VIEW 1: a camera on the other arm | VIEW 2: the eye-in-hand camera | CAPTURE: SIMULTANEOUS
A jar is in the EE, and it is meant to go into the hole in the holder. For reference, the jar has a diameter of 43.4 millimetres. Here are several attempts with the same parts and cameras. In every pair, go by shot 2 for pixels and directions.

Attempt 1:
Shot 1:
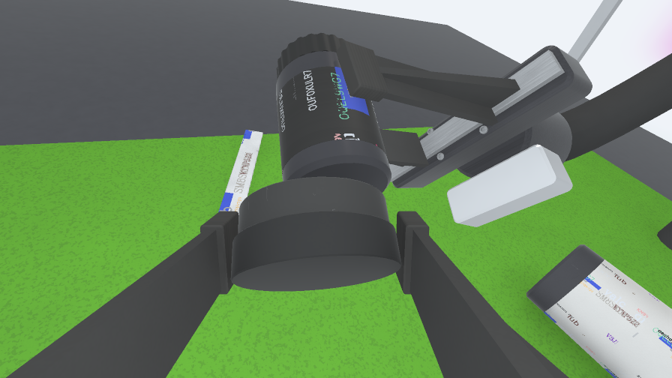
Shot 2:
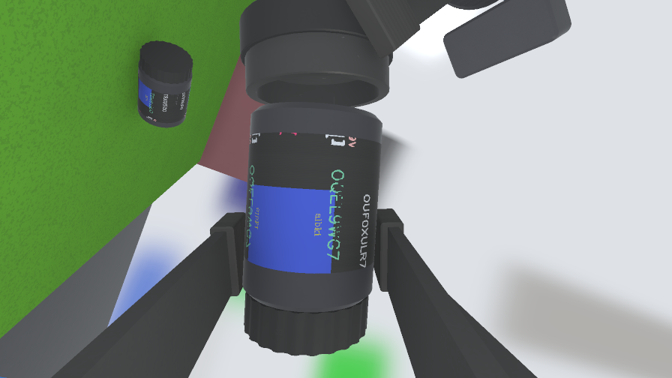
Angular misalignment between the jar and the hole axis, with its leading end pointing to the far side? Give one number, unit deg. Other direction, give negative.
-0.9
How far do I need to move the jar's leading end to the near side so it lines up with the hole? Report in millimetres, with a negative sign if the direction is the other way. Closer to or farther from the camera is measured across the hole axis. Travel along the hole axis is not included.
-12.1
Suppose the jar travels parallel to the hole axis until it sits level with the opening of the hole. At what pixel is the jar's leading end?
(317, 86)
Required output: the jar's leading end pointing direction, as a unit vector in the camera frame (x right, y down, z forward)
[0.06, -1.00, -0.03]

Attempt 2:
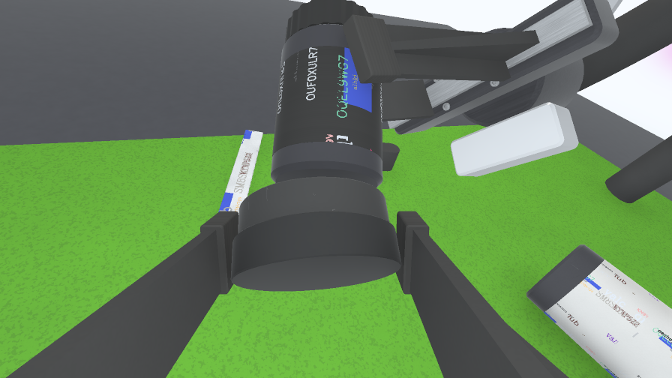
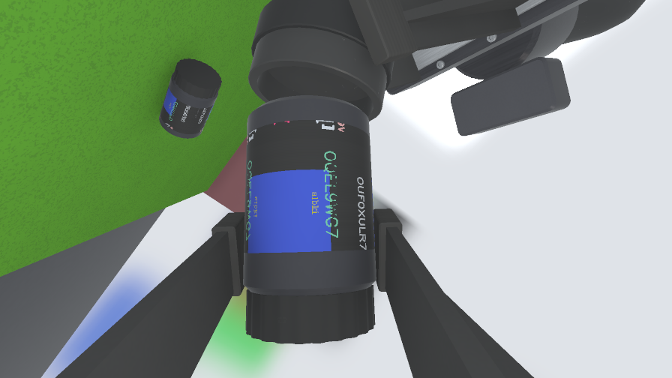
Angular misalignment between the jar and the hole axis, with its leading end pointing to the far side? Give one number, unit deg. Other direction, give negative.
2.1
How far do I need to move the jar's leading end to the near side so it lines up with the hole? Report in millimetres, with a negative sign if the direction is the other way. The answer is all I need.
-6.3
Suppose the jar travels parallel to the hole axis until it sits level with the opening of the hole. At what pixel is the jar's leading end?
(315, 91)
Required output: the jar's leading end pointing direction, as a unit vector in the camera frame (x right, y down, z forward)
[-0.03, -0.98, 0.18]

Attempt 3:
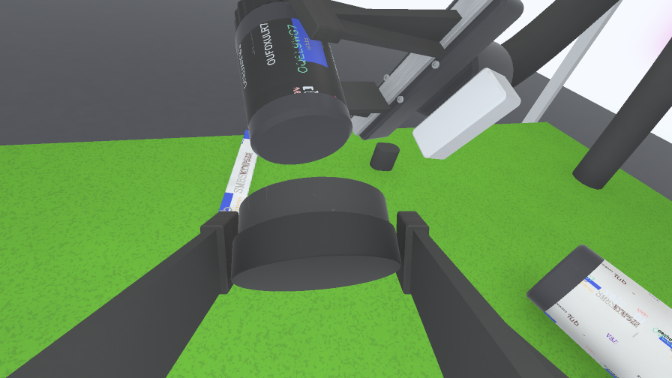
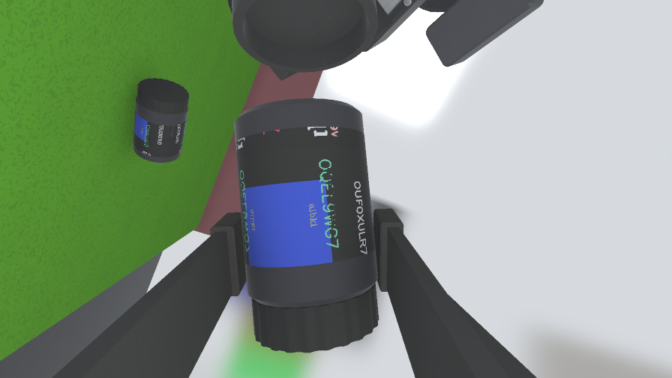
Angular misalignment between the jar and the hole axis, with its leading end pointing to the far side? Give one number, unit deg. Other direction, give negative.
-9.1
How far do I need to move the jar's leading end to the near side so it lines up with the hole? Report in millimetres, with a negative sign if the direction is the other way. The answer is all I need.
-0.2
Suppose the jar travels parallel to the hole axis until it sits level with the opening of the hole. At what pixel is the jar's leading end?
(292, 34)
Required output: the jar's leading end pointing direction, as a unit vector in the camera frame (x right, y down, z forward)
[-0.09, -0.99, 0.04]
